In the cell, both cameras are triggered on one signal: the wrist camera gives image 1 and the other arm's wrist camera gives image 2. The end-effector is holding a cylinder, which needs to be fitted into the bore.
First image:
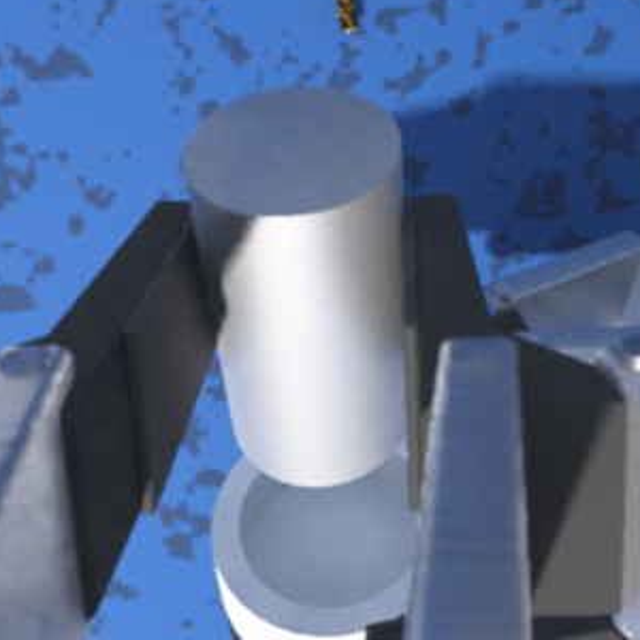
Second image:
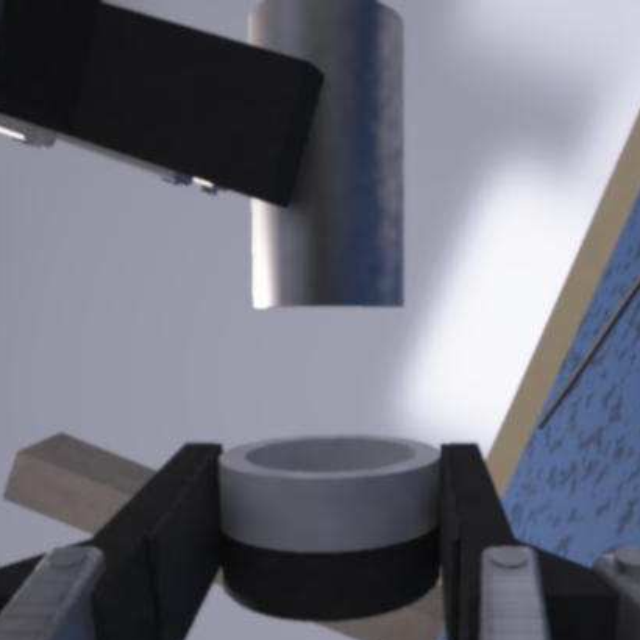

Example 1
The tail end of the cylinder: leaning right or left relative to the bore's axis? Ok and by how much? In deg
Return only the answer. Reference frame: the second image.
0 degrees

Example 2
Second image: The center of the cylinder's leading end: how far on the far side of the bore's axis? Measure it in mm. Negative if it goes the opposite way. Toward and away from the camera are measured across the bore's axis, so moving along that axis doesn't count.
-0.1

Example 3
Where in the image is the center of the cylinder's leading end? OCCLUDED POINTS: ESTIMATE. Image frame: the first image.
[322, 407]

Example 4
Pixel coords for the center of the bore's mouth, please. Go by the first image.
[333, 514]

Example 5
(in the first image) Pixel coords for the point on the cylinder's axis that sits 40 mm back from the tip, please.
[299, 203]

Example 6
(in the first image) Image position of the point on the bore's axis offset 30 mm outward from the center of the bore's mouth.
[320, 394]

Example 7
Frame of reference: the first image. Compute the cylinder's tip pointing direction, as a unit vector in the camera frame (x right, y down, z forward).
[0.04, 0.84, 0.55]

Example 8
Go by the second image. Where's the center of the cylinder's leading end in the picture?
[329, 306]

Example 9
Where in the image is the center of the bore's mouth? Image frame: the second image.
[331, 453]

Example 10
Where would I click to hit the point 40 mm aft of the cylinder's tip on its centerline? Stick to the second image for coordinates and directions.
[327, 79]

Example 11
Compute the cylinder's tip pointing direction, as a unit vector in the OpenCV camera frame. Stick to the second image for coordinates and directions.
[0.00, 1.00, 0.09]

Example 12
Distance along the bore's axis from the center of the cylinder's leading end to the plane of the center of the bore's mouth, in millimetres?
27.0 mm

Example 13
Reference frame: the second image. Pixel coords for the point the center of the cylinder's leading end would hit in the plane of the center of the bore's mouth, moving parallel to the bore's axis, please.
[331, 453]

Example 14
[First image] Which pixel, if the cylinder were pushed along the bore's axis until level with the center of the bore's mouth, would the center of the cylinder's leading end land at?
[334, 514]
